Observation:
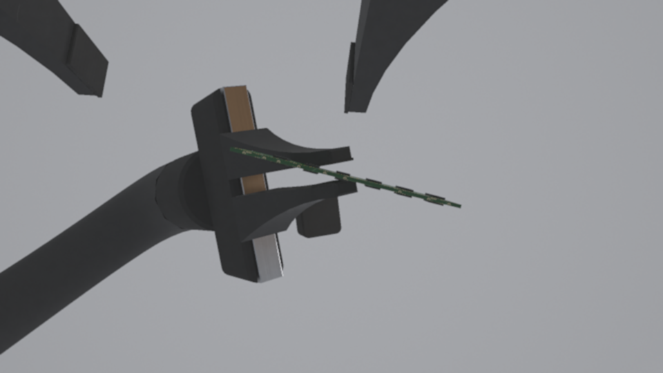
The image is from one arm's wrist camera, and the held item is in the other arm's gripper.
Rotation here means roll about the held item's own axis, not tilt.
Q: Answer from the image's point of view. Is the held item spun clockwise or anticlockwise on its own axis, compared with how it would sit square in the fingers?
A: clockwise
